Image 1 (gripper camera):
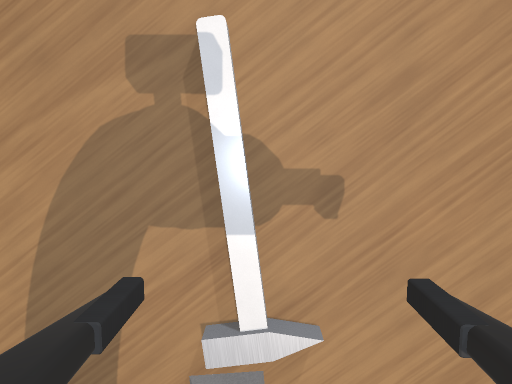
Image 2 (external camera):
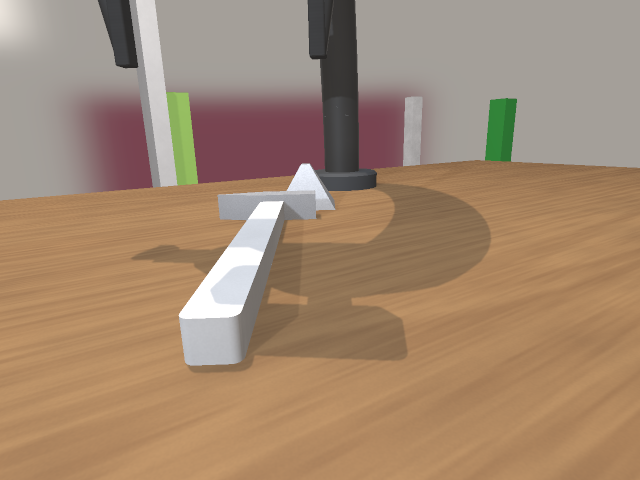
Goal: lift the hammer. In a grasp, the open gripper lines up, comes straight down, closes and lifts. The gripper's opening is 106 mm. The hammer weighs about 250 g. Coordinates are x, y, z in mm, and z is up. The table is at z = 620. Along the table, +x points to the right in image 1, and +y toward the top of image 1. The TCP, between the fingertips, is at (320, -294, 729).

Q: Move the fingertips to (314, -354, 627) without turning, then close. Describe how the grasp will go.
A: It's held firmly, and lifts cleanly.

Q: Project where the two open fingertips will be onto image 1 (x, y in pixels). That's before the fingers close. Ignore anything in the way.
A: (185, 318) and (336, 319)

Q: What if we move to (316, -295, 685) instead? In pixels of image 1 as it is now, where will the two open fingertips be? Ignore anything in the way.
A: (162, 261) and (364, 261)
